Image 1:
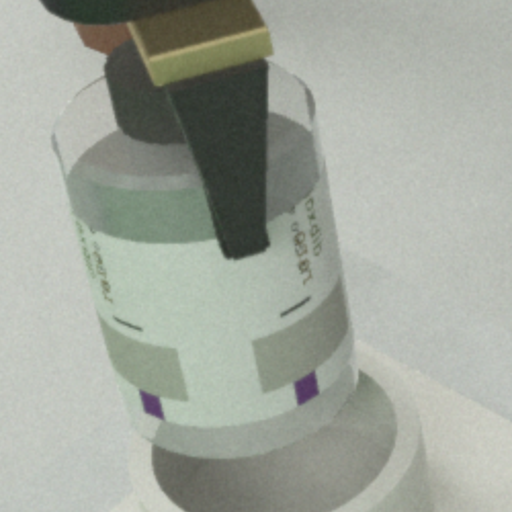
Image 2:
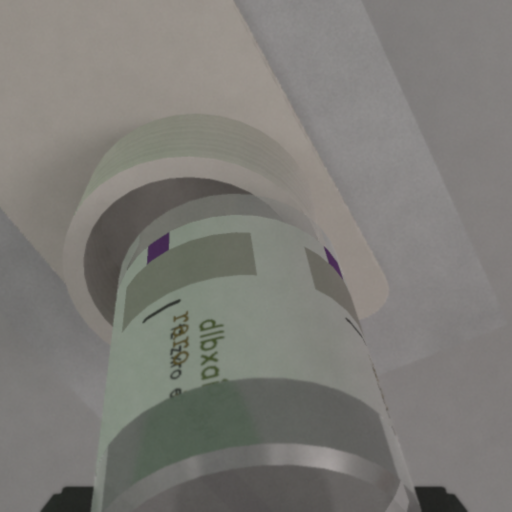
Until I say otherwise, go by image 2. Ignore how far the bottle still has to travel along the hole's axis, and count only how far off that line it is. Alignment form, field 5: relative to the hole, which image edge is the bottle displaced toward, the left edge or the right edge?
Right edge

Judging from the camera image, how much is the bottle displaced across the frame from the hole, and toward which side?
9.5 mm toward the right

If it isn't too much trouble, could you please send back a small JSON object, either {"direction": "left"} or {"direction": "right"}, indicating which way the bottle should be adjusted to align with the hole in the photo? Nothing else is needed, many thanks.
{"direction": "left"}

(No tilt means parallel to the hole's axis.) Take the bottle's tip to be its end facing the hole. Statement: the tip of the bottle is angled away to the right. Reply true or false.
false

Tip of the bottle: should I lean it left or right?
Right.

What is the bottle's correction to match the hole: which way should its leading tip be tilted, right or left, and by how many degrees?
Right, 5.4 degrees

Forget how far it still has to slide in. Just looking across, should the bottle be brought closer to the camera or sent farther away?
farther away

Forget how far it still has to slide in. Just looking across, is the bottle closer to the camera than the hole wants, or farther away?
closer

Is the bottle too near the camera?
Yes

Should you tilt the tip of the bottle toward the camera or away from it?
away
